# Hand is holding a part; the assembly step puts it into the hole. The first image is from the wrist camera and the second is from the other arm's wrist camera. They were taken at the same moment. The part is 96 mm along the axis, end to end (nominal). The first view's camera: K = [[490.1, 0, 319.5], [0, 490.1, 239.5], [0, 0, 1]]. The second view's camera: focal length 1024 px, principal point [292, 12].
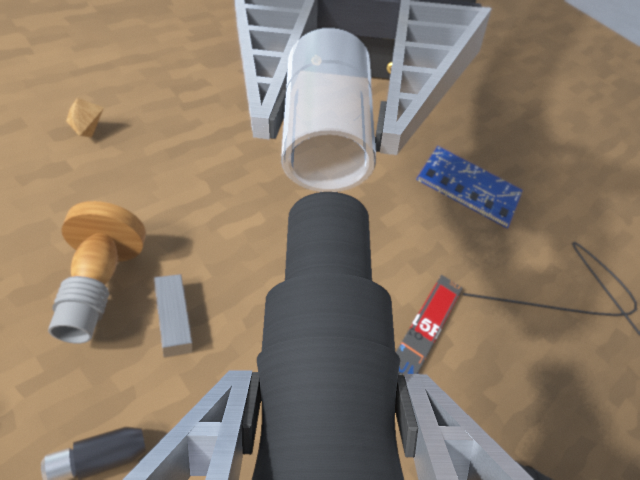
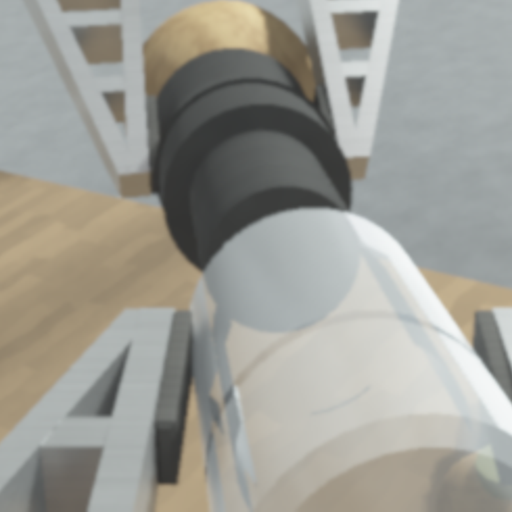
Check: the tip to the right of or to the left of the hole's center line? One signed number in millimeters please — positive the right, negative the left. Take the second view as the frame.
0.0

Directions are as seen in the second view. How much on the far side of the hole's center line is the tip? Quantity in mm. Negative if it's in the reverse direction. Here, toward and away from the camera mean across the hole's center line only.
0.0

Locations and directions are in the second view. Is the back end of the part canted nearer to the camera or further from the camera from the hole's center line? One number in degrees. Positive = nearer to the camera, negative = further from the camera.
0

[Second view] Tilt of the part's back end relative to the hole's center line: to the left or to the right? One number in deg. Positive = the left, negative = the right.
0
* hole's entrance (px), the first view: [328, 163]
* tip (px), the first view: [328, 215]
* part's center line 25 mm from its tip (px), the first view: [328, 301]
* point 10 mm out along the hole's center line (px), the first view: [328, 191]
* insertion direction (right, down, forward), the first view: [0.01, -0.84, 0.54]
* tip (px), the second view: [283, 260]
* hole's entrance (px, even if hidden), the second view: [306, 321]
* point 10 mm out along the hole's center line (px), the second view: [292, 285]
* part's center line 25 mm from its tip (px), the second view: [259, 197]
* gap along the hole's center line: 17.9 mm
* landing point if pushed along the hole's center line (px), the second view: [306, 321]
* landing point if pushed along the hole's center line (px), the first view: [328, 163]
